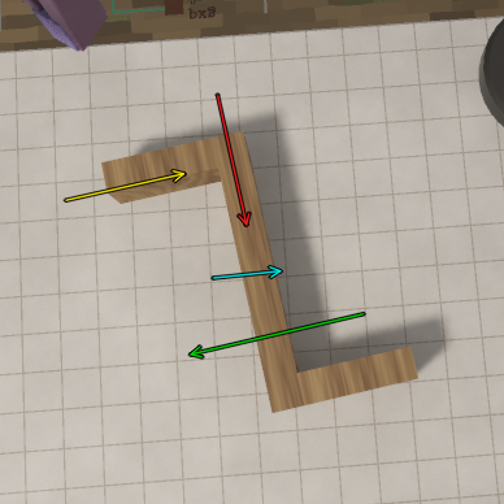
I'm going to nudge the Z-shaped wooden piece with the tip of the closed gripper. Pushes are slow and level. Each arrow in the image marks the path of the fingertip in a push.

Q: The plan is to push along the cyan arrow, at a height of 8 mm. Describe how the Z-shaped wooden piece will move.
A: It slides along with almost no turn.
